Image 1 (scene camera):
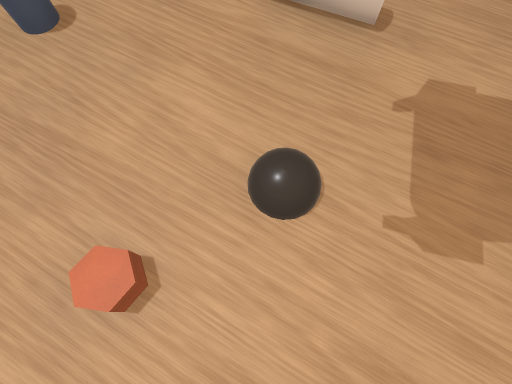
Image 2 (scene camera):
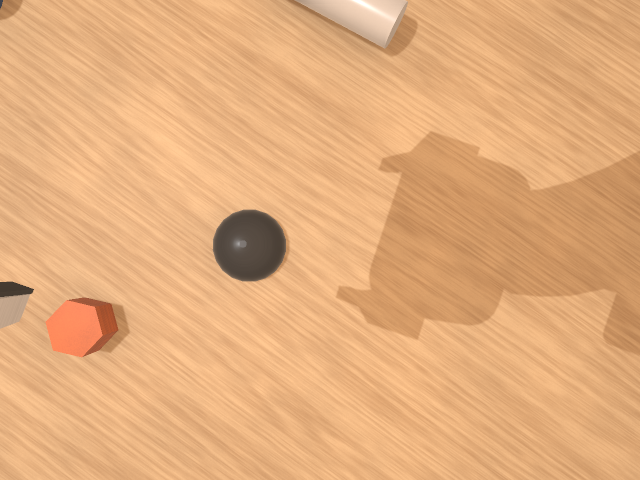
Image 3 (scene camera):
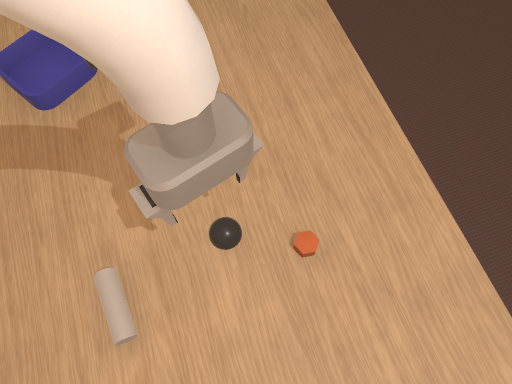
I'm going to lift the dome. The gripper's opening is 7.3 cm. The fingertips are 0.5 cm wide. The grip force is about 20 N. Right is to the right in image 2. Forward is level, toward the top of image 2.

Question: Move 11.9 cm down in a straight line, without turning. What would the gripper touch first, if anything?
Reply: Nothing
